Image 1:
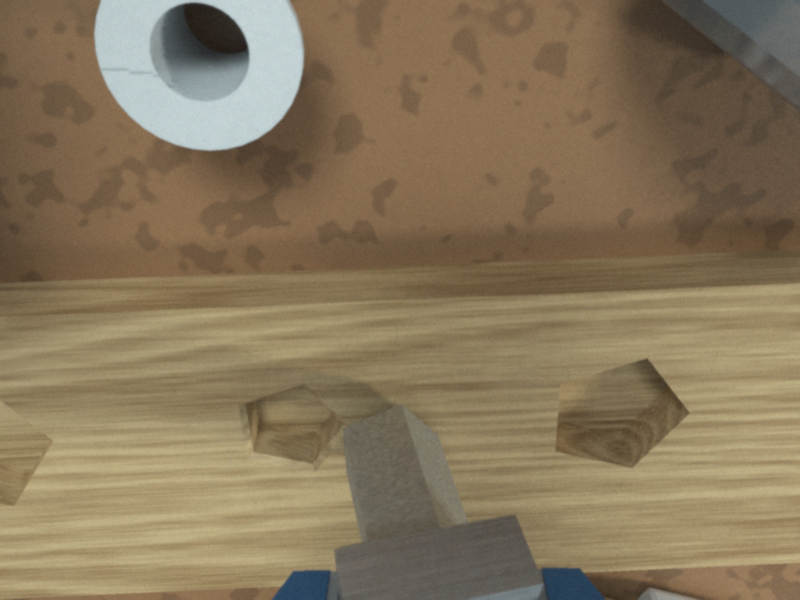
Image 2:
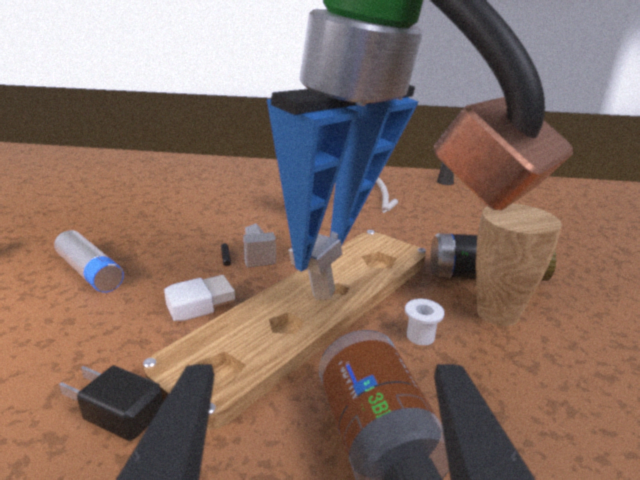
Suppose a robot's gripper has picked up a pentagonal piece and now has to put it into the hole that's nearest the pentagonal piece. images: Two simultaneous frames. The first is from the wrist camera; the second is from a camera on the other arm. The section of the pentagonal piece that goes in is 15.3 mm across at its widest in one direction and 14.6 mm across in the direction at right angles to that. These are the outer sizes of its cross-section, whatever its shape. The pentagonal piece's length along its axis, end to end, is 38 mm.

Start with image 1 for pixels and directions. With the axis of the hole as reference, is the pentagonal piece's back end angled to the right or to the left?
right
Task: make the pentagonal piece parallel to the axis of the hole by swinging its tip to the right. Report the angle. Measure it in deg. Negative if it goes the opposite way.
+11
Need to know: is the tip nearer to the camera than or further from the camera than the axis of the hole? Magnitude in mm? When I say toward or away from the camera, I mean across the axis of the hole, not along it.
nearer, 1.2 mm
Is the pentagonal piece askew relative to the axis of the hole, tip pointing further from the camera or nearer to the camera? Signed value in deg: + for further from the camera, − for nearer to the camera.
-4
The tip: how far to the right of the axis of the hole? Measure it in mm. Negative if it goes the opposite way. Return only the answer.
+14.7
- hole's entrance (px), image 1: (291, 430)
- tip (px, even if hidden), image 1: (386, 441)
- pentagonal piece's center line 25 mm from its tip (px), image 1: (423, 575)
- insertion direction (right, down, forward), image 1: [-0.03, -0.52, 0.86]
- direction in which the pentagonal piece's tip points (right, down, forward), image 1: [-0.21, -0.57, 0.79]
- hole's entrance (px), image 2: (337, 288)
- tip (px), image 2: (323, 293)
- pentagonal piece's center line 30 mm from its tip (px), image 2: (316, 255)
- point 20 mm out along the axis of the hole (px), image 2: (339, 262)
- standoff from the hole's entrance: 3.0 mm
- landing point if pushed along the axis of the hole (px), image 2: (323, 297)
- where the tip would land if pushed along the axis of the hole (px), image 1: (385, 428)
